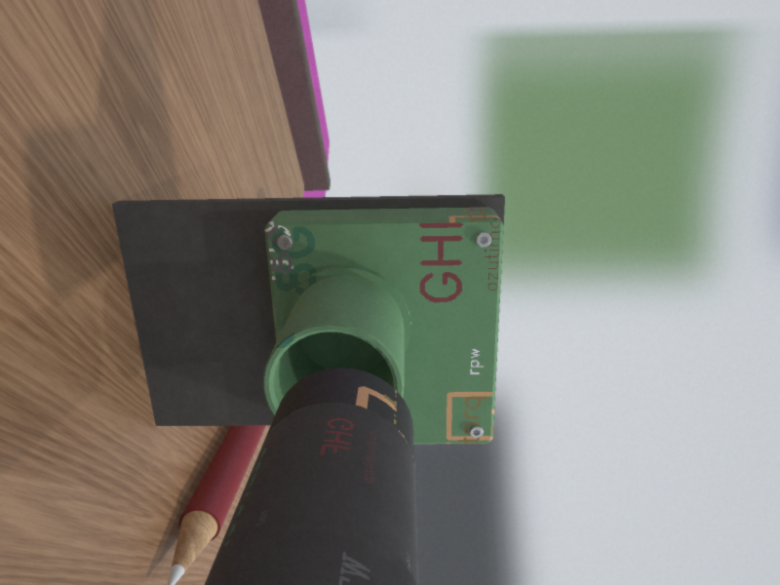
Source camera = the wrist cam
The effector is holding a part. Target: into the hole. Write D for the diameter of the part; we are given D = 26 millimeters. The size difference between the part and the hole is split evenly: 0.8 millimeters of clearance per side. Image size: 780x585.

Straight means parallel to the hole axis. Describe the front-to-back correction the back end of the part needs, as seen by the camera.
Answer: Leaning away from the camera
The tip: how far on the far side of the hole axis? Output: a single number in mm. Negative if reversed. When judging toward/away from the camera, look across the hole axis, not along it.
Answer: -5.5
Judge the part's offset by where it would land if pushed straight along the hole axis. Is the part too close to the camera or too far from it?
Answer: Too close
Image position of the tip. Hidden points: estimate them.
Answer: (344, 429)
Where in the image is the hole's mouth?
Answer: (333, 388)
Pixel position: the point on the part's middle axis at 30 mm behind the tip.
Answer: (321, 550)
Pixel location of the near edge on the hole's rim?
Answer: (343, 334)
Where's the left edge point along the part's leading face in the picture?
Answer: (275, 416)
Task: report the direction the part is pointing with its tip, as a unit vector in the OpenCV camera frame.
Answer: [0.02, -0.32, 0.95]
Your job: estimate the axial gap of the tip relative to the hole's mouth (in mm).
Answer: 22.8 mm
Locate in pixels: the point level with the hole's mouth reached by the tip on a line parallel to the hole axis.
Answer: (354, 371)
